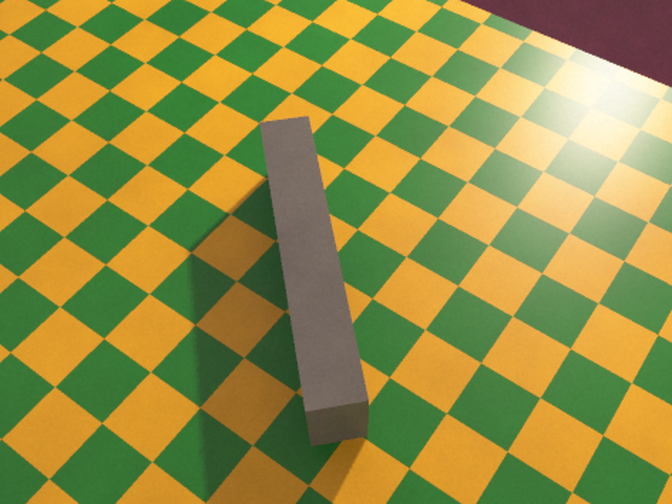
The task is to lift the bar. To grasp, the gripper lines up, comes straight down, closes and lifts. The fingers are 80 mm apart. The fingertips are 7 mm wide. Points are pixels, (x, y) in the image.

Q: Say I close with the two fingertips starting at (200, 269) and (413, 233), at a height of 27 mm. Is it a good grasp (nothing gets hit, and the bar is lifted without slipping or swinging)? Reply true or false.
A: true
